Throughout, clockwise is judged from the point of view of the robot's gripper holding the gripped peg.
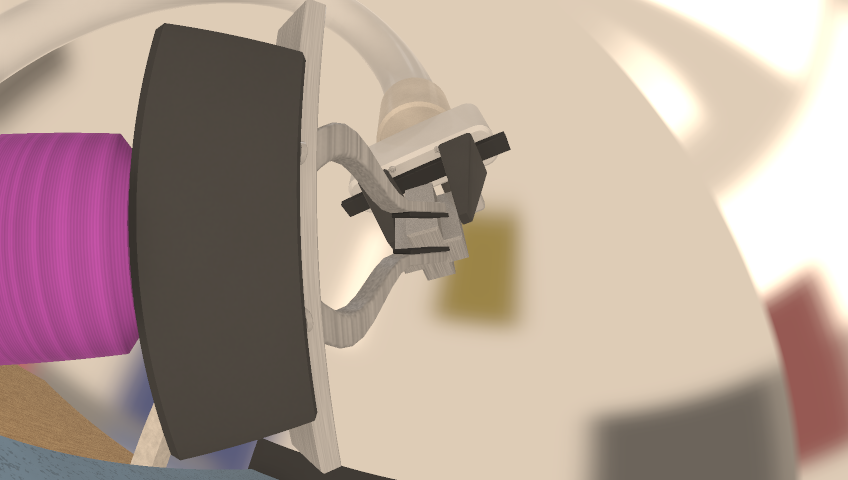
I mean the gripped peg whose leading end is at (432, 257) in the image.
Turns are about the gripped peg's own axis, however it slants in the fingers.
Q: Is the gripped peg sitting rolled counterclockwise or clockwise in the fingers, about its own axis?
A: Counterclockwise
